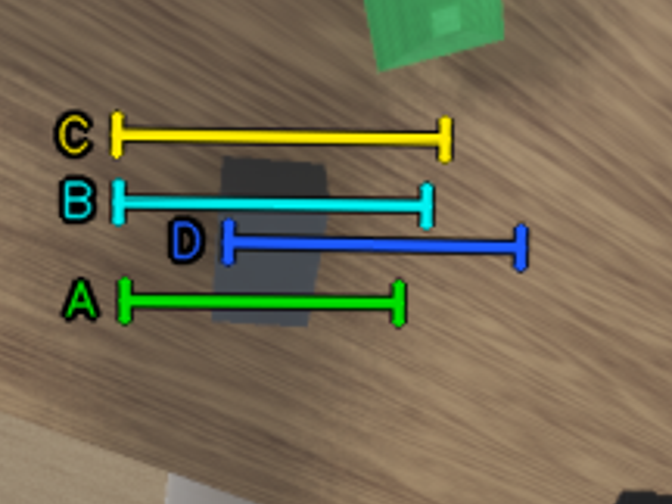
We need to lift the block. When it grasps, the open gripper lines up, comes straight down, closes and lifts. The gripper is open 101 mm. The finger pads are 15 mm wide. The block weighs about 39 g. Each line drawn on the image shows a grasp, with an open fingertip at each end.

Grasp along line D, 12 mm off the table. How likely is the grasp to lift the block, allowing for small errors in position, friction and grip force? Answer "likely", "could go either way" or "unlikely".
unlikely
